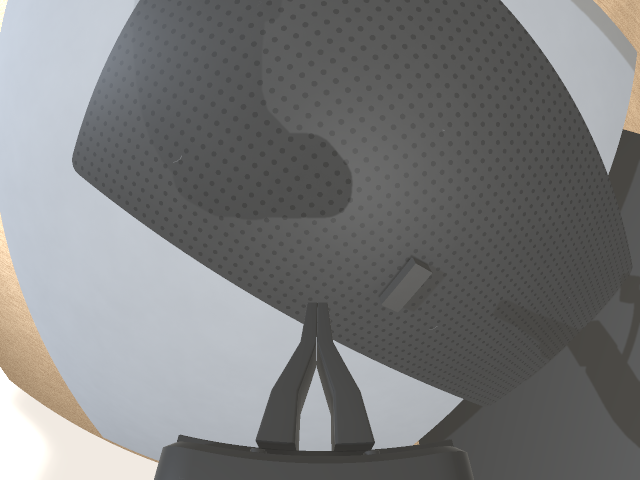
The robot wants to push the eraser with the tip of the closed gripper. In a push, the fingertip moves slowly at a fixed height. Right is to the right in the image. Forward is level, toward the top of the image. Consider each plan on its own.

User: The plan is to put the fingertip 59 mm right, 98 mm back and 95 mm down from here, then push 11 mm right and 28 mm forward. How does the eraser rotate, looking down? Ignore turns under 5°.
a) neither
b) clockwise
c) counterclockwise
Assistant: a

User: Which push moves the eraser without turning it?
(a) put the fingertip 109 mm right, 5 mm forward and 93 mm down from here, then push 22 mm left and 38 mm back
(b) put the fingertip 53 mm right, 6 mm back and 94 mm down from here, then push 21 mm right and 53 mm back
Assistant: (a)

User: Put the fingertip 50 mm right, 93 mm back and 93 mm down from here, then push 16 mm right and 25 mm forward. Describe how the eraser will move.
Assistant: It slides along with almost no turn.
